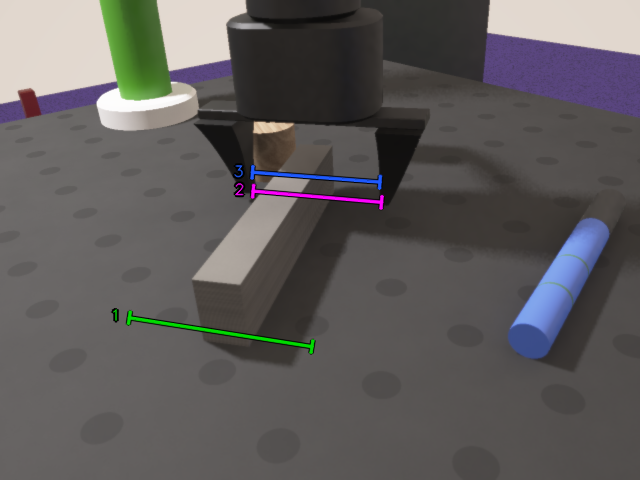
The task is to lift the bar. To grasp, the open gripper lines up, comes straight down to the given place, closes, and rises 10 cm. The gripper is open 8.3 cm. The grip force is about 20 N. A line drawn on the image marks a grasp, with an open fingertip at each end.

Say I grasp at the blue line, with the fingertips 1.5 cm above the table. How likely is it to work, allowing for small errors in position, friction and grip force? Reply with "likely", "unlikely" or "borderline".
likely
